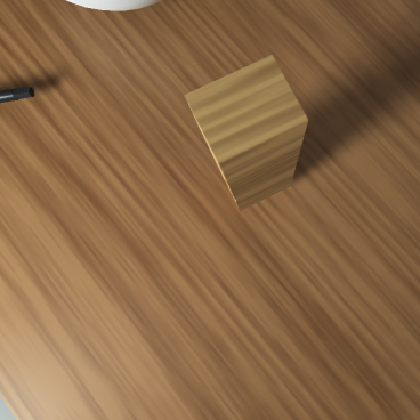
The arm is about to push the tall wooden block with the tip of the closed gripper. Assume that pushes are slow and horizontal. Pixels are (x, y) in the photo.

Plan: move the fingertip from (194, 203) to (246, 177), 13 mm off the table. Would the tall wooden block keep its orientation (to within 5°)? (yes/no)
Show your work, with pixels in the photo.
In the photo, it goes mostly right.
The center of mass is at (251, 153). Projected to the push's height, it's at (254, 173).
The push's line passes through the center of mass.
Pushing right, through the center of mass, slides it with almost no turn.
Answer: yes
